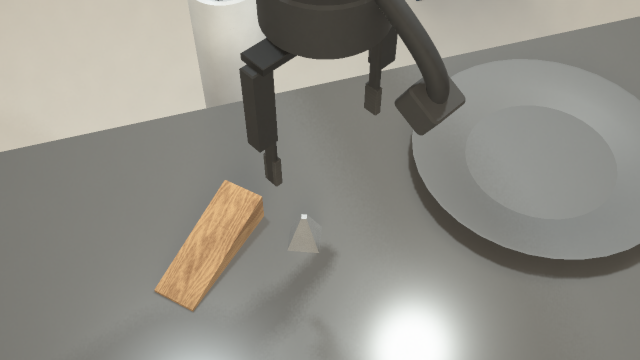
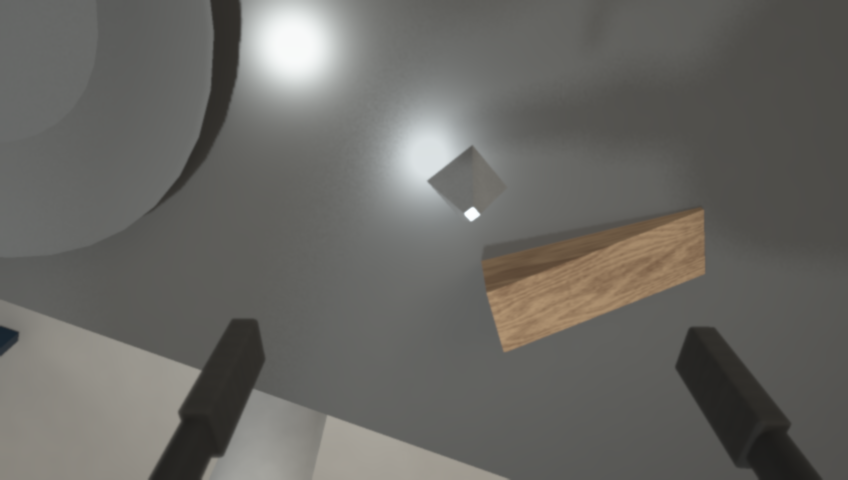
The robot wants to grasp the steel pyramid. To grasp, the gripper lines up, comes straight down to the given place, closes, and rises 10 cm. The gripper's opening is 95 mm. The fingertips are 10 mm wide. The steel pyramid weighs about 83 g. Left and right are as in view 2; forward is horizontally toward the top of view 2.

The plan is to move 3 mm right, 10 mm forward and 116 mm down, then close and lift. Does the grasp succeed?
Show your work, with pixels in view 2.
Open fingertips: [350, 141] and [571, 144]
Their height above the table: 18 mm
Way in: clear.
Between the pads: nothing. They close 11 mm to the side of it.
Answer: No

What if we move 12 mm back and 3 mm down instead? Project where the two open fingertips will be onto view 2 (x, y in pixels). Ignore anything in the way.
[274, 369] and [661, 376]

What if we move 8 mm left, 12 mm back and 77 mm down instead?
[310, 228] and [558, 232]

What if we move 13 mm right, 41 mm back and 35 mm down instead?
[353, 365] and [639, 370]

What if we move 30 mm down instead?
[295, 268] and [631, 274]
